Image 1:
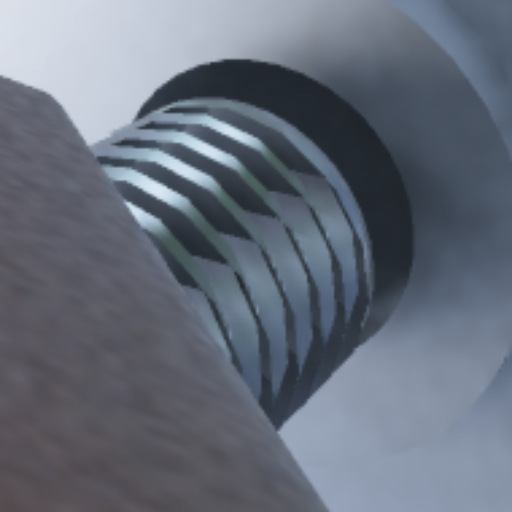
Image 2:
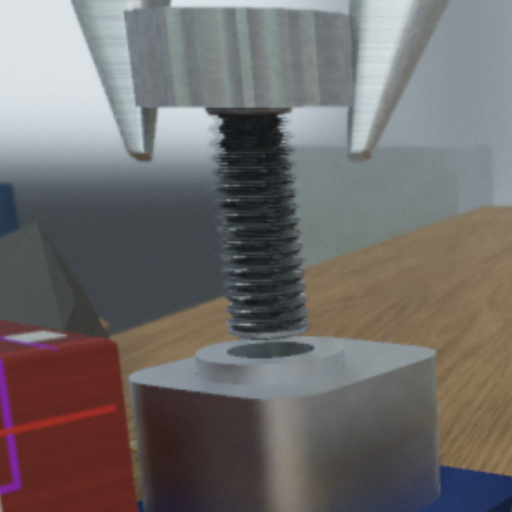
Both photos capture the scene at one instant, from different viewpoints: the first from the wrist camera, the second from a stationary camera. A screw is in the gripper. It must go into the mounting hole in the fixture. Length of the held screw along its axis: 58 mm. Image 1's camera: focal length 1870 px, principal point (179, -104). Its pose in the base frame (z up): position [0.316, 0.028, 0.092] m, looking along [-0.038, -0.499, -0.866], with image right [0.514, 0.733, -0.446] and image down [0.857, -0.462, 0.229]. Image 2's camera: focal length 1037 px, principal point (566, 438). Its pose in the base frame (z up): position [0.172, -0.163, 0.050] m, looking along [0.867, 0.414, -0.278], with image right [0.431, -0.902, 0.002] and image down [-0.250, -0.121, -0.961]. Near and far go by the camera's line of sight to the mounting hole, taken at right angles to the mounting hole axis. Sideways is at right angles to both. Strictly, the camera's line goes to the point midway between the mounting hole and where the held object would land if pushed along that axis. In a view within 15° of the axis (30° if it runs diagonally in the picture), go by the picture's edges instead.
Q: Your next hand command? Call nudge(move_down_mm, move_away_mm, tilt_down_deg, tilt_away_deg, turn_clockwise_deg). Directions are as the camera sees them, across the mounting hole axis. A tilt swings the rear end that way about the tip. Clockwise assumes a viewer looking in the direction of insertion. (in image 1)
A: nudge(-0.2, 0.0, 3, 0, 0)
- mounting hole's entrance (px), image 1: (260, 214)
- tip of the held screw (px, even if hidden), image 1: (233, 243)
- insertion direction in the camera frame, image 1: [0.45, -0.23, 0.87]
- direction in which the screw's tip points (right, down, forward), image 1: [0.48, -0.20, 0.85]
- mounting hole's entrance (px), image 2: (271, 349)
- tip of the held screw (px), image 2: (269, 331)
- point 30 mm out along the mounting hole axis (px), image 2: (258, 192)
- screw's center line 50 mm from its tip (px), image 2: (244, 59)
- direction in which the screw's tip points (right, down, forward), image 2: [0.00, 0.95, 0.32]
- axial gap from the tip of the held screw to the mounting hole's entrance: 3.6 mm
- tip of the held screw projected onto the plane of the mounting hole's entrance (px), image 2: (271, 349)
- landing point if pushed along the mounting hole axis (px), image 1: (263, 216)
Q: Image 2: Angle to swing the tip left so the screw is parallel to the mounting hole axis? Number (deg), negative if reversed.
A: 0.9
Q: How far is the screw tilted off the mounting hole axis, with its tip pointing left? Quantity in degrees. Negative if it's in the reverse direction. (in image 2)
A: -0.9
